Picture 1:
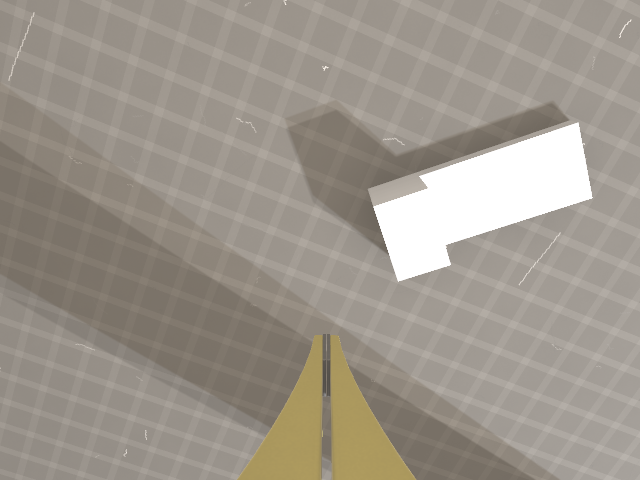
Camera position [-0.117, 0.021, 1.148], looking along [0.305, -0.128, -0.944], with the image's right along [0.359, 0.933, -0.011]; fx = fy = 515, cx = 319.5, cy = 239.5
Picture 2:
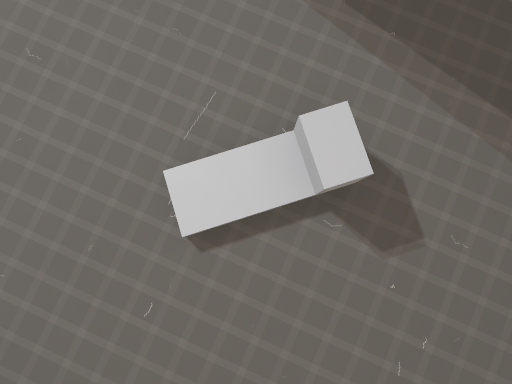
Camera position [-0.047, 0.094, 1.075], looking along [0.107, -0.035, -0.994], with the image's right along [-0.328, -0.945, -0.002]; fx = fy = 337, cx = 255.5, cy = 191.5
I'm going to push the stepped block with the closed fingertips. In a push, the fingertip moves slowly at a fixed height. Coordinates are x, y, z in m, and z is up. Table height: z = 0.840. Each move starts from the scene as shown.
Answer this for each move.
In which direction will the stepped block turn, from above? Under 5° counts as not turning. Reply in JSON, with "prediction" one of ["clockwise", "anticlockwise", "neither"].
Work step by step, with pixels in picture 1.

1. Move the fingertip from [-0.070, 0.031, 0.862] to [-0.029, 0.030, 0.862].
Center of mass: [450, 207]
Path: [373, 137] to [395, 206]
Looking along the push, its line passes 0.031 m right of the center of mass.
Pushing on the right turns it counterclockwise.
Answer: {"prediction": "anticlockwise"}

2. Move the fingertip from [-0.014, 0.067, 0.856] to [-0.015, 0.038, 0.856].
Center of mass: [450, 207]
Path: [462, 204] to [414, 219]
The line of the push goes through the center of mass.
That leaves almost no lever to turn it.
Answer: {"prediction": "neither"}

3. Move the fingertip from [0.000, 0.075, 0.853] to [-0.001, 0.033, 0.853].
Center of mass: [450, 207]
Path: [480, 220] to [412, 242]
Looking along the push, its line passes 0.014 m left of the center of mass.
Pushing on the left turns it clockwise.
Answer: {"prediction": "clockwise"}

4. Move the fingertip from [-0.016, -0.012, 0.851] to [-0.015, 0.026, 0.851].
Center of mass: [450, 207]
Path: [333, 243] to [393, 224]
The line of the push goes through the center of mass.
That leaves almost no lever to turn it.
Answer: {"prediction": "neither"}

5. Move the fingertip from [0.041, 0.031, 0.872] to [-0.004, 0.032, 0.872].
Center of mass: [450, 207]
Path: [434, 315] to [414, 249]
Looking along the push, its line passes 0.029 m left of the center of mass.
Pushing on the left turns it clockwise.
Answer: {"prediction": "clockwise"}

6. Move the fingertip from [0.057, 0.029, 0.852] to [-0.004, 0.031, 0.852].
Center of mass: [450, 207]
Path: [433, 322] to [406, 237]
Looking along the push, its line passes 0.030 m left of the center of mass.
Pushing on the left turns it clockwise.
Answer: {"prediction": "clockwise"}

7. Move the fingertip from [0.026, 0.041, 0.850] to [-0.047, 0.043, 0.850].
Center of mass: [450, 207]
Path: [436, 274] to [403, 164]
Looking along the push, its line passes 0.019 m left of the center of mass.
Pushing on the left turns it clockwise.
Answer: {"prediction": "clockwise"}

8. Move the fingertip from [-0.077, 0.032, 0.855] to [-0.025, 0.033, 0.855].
Center of mass: [450, 207]
Path: [370, 123] to [400, 207]
Looking along the push, its line passes 0.028 m right of the center of mass.
Pushing on the right turns it counterclockwise.
Answer: {"prediction": "anticlockwise"}
